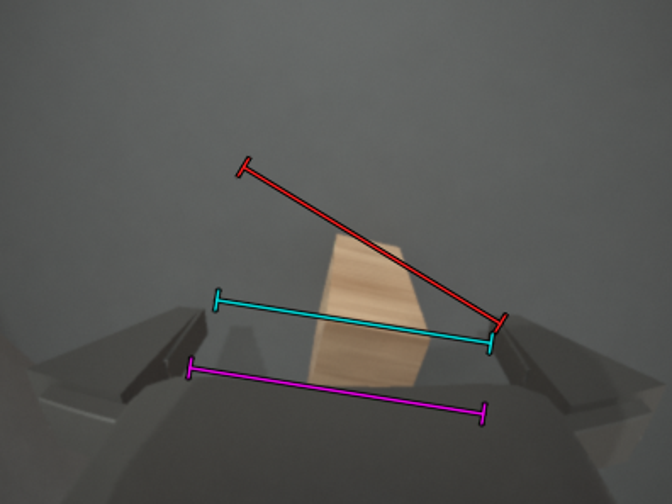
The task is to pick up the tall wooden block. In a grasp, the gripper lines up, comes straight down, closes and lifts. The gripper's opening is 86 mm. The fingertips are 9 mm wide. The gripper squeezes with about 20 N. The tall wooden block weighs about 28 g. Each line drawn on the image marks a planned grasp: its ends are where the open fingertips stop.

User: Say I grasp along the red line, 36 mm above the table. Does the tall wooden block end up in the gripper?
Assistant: No.
